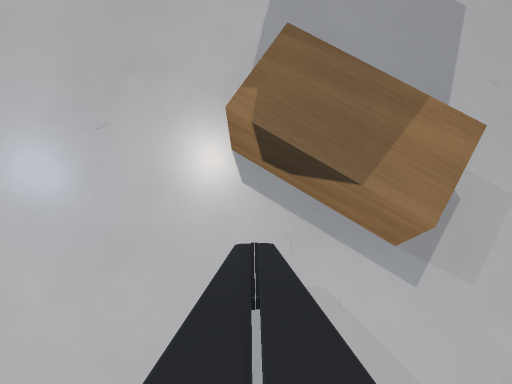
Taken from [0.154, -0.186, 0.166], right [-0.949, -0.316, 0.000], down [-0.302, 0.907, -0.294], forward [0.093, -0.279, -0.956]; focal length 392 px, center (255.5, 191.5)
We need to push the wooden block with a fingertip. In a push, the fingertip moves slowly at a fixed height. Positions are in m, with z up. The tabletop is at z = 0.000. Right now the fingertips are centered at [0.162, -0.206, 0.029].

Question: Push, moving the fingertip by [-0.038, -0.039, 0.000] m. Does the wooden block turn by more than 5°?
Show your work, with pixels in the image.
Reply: The push goes from [254, 247] to [385, 181].
In the image, it goes mostly right.
The center of mass is at [343, 138]. Projected to the push's height, it's at [348, 128].
The push's line passes below the center of mass.
Pushing right, below the center of mass, turns it counterclockwise.
Answer: Yes
